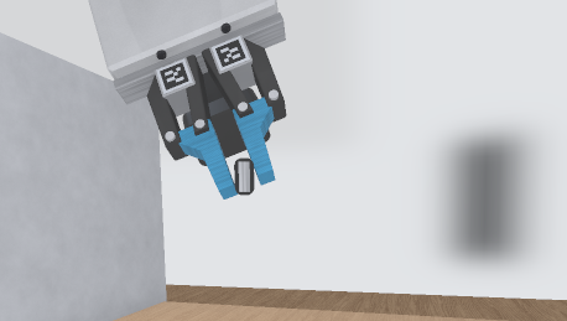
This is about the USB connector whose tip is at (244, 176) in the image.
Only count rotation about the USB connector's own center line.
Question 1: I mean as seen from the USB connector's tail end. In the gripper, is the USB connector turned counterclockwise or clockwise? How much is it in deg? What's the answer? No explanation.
Counterclockwise, 19°

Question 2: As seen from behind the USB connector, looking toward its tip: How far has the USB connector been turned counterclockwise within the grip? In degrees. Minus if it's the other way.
+19

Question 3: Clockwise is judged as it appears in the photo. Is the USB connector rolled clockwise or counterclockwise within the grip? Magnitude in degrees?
Clockwise, 19°

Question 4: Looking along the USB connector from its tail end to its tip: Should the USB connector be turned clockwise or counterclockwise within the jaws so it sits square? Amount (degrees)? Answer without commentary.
Clockwise, 19°
